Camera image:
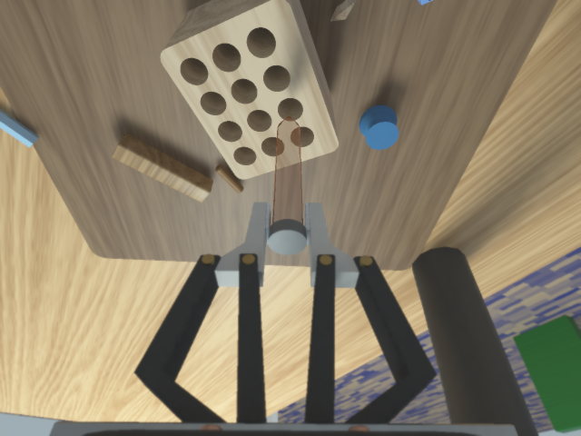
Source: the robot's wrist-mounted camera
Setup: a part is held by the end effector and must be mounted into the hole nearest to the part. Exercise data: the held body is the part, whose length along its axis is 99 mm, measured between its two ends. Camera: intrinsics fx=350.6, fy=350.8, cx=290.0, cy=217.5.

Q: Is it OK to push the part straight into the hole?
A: No. Shift the part 1 mm to the right. Then push it straight in.
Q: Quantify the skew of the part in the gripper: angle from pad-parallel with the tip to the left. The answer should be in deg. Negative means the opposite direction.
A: 0
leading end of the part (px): (288,118)
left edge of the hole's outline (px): (277,109)
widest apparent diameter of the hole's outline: 26 px
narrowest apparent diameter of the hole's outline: 23 px
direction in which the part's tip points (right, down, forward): [0.00, -0.72, 0.69]
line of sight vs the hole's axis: 29°
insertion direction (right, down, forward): [0.00, -0.72, 0.69]
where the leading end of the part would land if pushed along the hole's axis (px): (288,110)
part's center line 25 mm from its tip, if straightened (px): (288,142)
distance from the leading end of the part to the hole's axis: 1 mm
